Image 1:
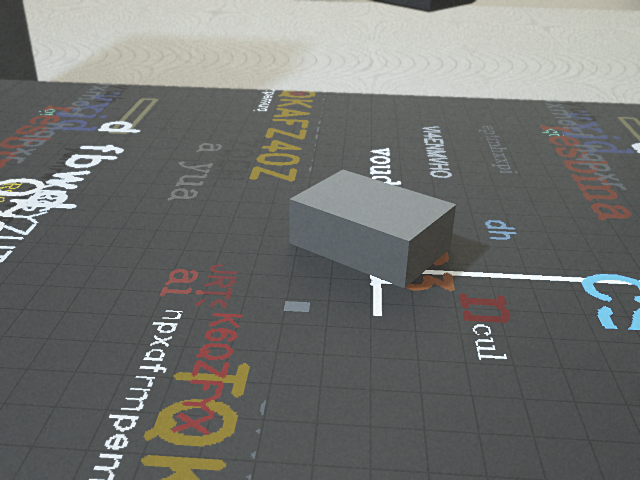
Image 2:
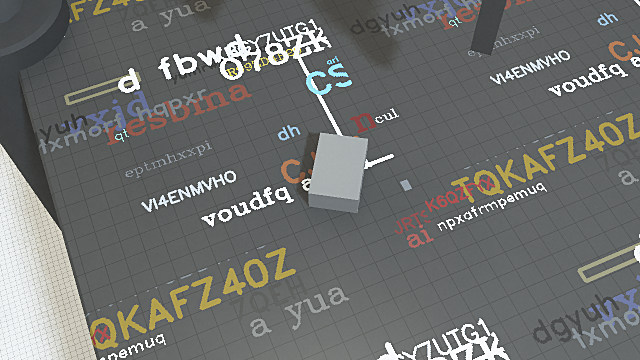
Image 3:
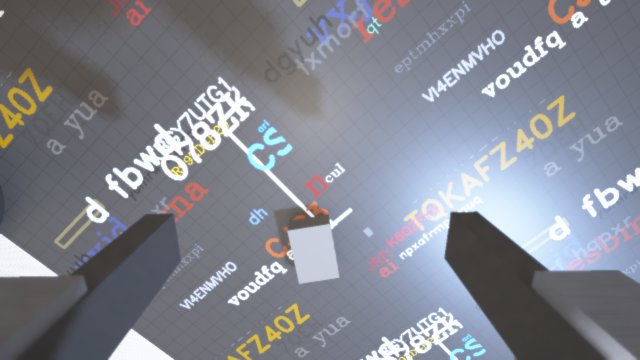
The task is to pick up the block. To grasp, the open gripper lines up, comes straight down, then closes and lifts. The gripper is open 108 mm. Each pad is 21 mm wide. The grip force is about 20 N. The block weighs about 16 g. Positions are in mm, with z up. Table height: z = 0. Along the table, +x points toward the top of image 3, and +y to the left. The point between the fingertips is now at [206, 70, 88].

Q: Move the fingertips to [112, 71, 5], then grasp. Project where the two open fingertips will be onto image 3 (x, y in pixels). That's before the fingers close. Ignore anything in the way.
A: [240, 296] and [385, 294]

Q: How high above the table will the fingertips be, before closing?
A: 5 mm

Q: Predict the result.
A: The fingers miss it, and close on air.

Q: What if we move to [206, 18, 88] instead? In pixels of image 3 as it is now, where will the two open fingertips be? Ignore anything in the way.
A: [307, 236] and [573, 234]

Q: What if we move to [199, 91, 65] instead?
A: [153, 227] and [380, 225]

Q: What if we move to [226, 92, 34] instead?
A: [172, 155] and [371, 154]

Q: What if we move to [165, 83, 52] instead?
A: [191, 272] and [387, 270]

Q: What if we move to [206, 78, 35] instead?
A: [201, 192] and [393, 190]

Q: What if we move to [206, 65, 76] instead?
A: [200, 224] and [447, 222]

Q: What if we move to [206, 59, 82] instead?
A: [208, 230] and [464, 227]

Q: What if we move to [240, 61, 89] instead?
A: [185, 152] and [482, 151]
